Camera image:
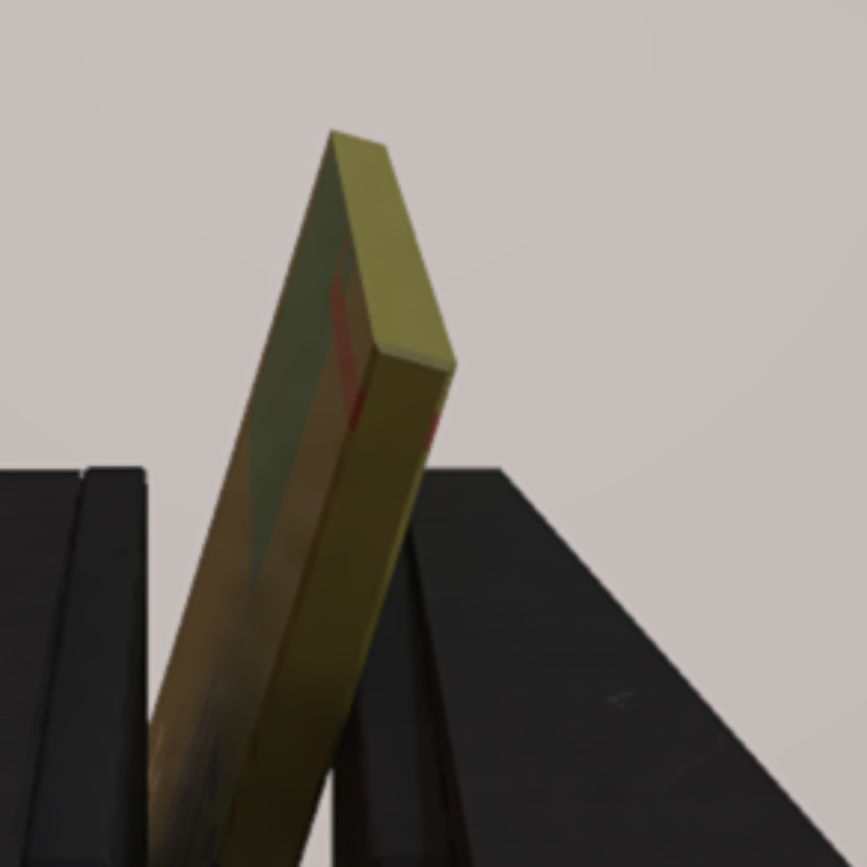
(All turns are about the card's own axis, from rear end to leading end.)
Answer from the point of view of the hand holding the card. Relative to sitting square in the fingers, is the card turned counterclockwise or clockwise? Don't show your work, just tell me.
Clockwise

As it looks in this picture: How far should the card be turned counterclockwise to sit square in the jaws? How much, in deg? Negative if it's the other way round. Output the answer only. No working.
16.3
